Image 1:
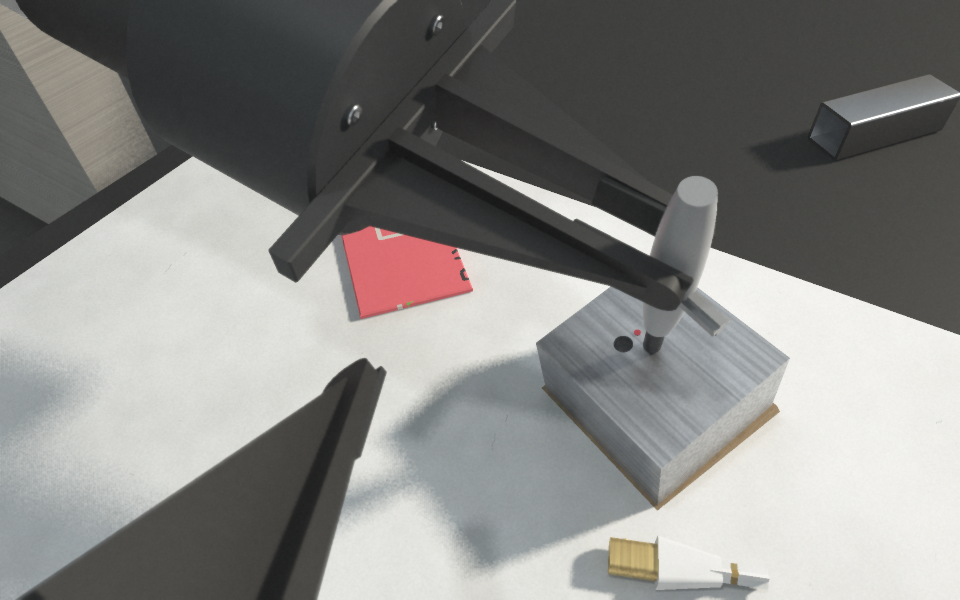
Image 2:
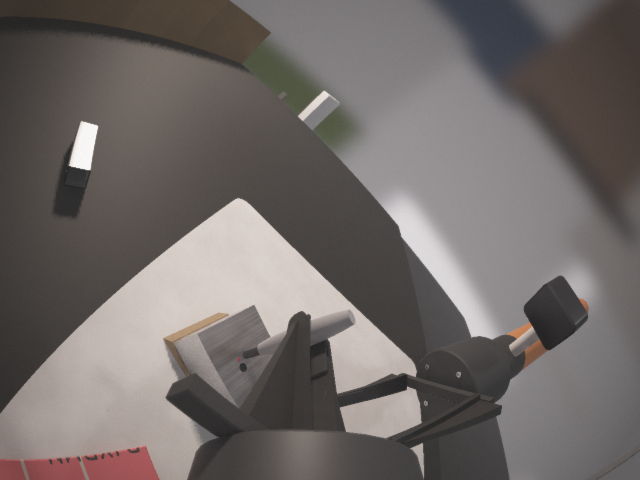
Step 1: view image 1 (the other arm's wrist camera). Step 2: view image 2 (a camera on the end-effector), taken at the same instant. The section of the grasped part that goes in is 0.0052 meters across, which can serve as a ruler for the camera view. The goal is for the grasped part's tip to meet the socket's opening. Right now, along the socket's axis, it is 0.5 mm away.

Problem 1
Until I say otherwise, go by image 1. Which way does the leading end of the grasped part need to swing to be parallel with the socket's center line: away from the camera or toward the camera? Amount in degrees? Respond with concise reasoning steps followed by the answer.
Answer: If it were straight, the grasped part would be seen about 31° from end-on
It's seen about 27° from end-on
Its back end leans 31 - 27 = 4° toward the camera, so its leading end points away from the camera
=> toward, 4°
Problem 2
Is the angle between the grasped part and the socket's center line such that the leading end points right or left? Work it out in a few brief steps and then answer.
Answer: Leading end at (651, 345)
50 mm back along its center line: (680, 249)
If it were straight, that would be at (657, 234)
The difference has a component of 22.7 px right
At about 4.55 px/mm, that's 22.7 / 4.55 = 5.0 mm
Its back end leans asin(5.0 / 50) = 6° that way, so its leading end points left
=> left
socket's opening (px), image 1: (623, 344)
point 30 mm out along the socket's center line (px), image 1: (622, 284)
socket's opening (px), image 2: (243, 367)
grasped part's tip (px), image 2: (245, 355)
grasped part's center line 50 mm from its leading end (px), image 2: (315, 331)
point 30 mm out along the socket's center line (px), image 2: (279, 359)
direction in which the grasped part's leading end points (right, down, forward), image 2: [-0.84, 0.45, 0.31]
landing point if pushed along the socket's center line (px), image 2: (245, 355)
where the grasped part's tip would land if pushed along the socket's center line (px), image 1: (651, 346)
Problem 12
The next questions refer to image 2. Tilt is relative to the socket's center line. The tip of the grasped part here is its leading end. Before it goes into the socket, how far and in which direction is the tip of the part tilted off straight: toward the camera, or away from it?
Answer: 7° toward the camera
